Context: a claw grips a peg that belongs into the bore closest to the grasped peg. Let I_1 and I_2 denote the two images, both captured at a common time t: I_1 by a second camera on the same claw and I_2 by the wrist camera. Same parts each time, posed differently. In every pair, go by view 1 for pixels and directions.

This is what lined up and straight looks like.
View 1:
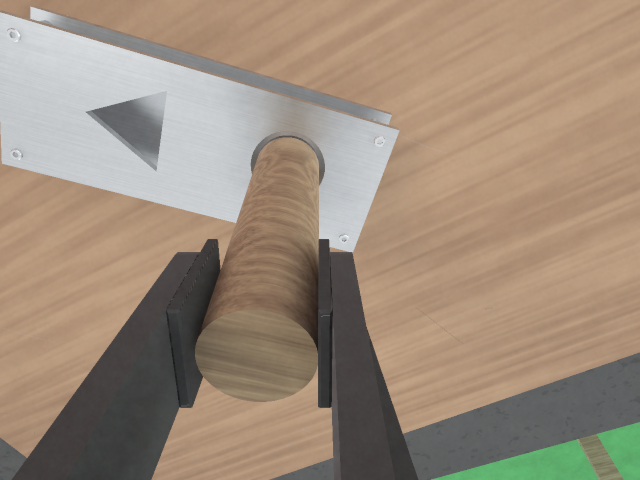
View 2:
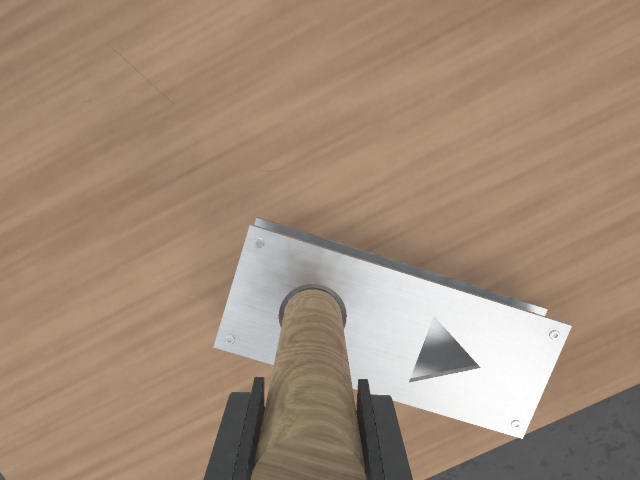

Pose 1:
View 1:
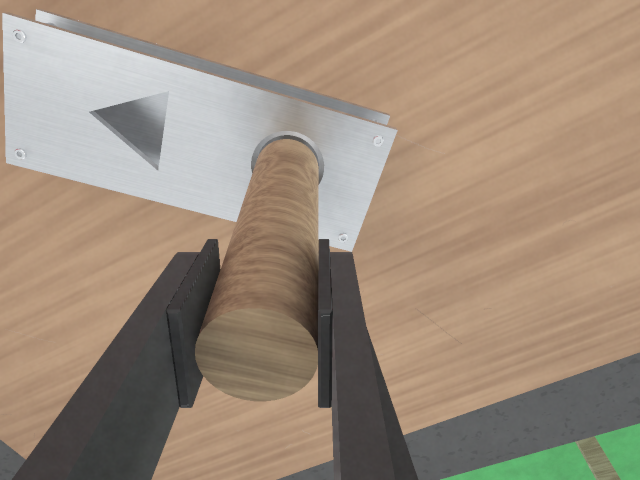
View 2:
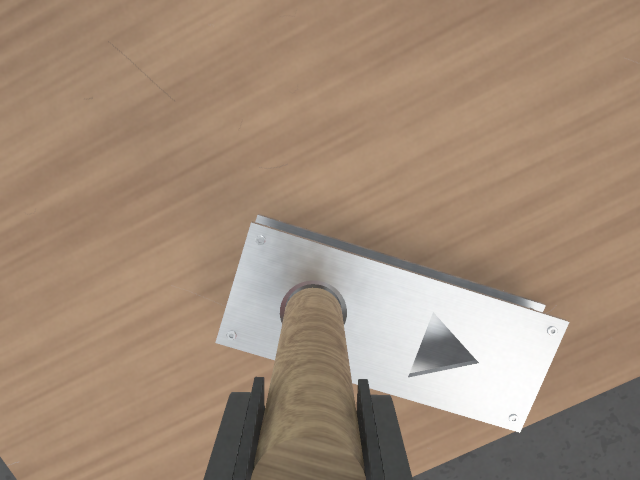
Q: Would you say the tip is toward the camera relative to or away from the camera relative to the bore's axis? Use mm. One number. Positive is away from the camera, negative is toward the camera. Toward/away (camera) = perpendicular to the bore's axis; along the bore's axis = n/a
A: 0
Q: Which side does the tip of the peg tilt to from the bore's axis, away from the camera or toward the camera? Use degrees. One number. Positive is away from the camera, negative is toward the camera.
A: 0
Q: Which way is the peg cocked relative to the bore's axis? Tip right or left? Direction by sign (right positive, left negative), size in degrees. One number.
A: 0
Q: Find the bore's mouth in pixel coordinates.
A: (287, 167)
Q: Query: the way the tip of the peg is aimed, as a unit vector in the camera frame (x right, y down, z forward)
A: [0.00, -0.49, 0.87]

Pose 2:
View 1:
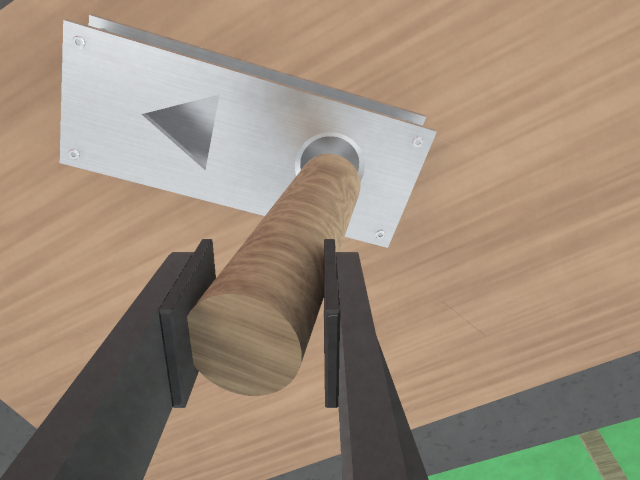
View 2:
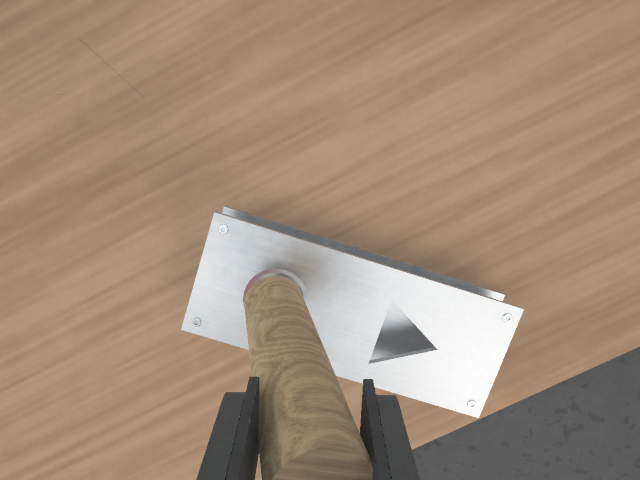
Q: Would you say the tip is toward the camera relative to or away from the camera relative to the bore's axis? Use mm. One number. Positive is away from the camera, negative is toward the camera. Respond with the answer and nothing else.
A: 2
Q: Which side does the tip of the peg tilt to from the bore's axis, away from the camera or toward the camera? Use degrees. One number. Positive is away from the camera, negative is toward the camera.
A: 5
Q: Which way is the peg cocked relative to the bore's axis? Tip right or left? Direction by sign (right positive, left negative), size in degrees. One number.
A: 10
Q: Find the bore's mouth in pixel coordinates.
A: (329, 166)
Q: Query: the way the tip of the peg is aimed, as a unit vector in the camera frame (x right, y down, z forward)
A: [0.19, -0.41, 0.89]

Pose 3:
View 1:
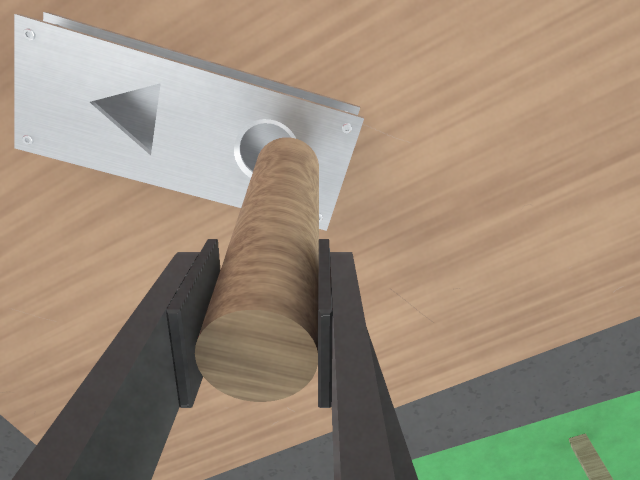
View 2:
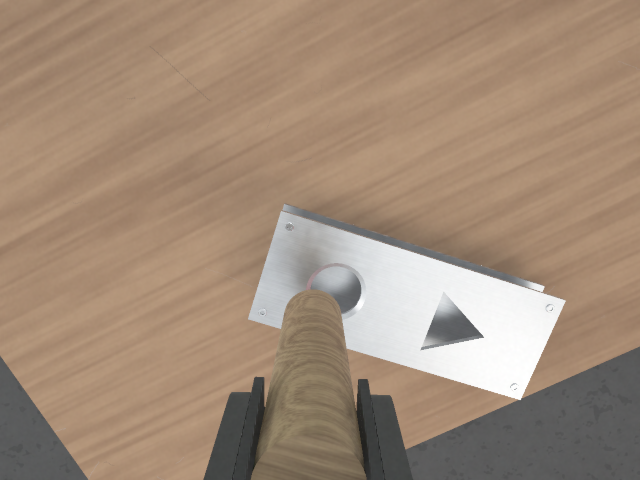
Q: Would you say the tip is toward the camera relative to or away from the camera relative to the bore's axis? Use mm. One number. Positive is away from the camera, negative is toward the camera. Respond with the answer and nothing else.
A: -5
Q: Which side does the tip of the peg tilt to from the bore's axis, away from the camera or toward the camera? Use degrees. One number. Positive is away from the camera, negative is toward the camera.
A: -2
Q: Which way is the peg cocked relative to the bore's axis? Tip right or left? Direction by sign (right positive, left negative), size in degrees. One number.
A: -1
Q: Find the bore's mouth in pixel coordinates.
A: (266, 152)
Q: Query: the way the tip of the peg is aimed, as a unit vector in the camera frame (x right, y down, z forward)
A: [0.00, -0.49, 0.87]
